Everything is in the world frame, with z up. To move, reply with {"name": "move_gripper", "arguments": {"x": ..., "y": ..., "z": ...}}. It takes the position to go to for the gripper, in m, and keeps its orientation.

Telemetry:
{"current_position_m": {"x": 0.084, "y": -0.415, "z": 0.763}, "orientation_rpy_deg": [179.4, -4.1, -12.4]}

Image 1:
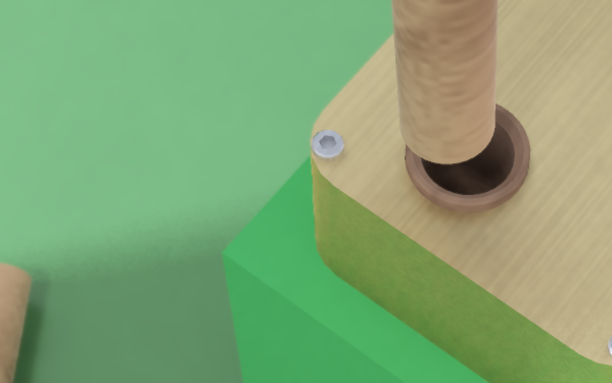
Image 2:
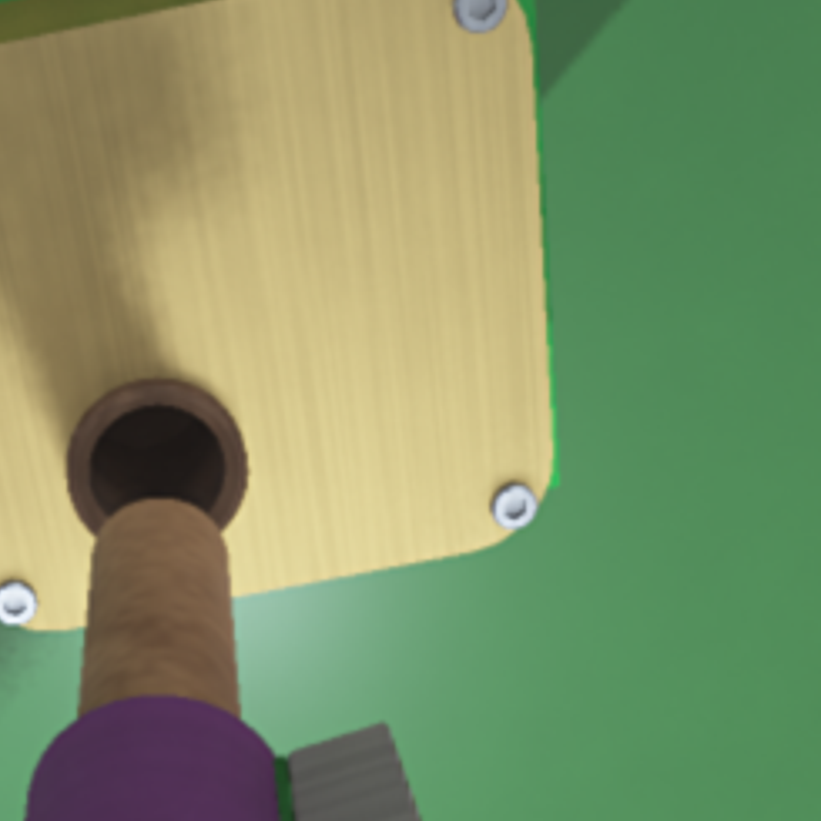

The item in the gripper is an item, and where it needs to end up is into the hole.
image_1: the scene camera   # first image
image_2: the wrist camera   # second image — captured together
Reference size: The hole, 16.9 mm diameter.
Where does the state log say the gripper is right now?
{"x": 0.084, "y": -0.415, "z": 0.763}
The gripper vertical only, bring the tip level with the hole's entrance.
{"name": "move_gripper", "arguments": {"x": 0.084, "y": -0.415, "z": 0.749}}
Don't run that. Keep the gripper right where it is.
{"name": "move_gripper", "arguments": {"x": 0.084, "y": -0.415, "z": 0.763}}
